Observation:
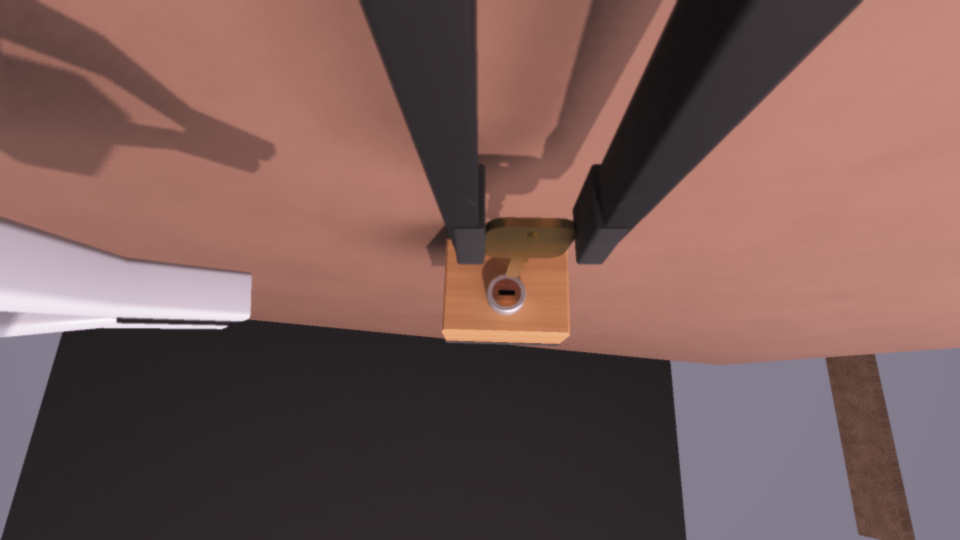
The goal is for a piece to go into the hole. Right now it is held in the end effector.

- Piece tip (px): (512, 275)
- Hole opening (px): (506, 292)
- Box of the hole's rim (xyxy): [498, 289, 514, 295]
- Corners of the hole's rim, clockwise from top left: (498, 289), (514, 289), (514, 295), (498, 295)
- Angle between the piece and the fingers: 3 degrees
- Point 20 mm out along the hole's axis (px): (509, 280)
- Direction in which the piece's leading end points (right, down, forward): [-0.05, 0.29, 0.95]
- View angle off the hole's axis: 14 degrees
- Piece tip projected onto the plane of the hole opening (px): (509, 286)
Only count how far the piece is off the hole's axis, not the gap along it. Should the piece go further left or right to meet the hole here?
left
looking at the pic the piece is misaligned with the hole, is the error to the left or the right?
to the right
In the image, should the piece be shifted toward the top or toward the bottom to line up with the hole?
Toward the bottom
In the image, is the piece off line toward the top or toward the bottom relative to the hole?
Toward the top
